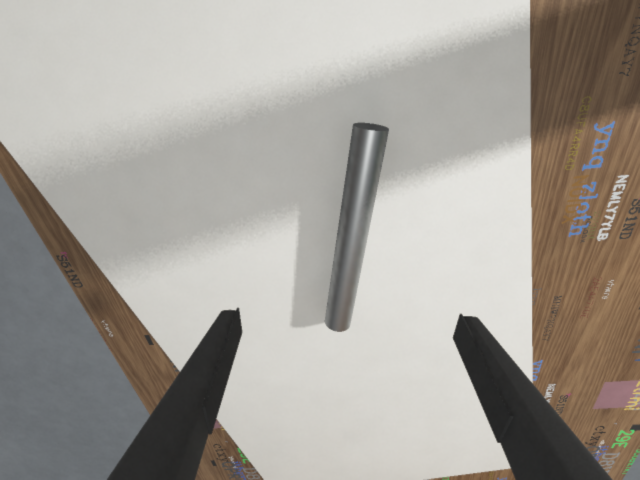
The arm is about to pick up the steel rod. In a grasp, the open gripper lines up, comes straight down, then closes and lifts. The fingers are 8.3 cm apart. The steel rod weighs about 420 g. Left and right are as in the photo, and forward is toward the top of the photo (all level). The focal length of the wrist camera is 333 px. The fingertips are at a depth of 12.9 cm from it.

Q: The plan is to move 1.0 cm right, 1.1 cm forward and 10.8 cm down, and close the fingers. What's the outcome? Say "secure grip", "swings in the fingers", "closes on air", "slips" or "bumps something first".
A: secure grip

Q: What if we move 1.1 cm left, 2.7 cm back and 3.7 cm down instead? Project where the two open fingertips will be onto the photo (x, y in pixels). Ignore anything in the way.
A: (243, 307) and (401, 311)

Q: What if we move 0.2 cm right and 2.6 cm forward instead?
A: (237, 263) and (476, 269)

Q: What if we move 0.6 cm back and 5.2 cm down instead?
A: (264, 259) and (421, 263)

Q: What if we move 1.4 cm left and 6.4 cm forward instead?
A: (166, 155) and (450, 161)

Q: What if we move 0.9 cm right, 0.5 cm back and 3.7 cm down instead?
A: (276, 274) and (446, 278)

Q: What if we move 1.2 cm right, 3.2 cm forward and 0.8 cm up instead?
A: (262, 263) and (523, 270)

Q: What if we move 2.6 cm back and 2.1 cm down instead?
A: (257, 328) and (430, 333)

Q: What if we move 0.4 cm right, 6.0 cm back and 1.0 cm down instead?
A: (267, 395) and (432, 399)
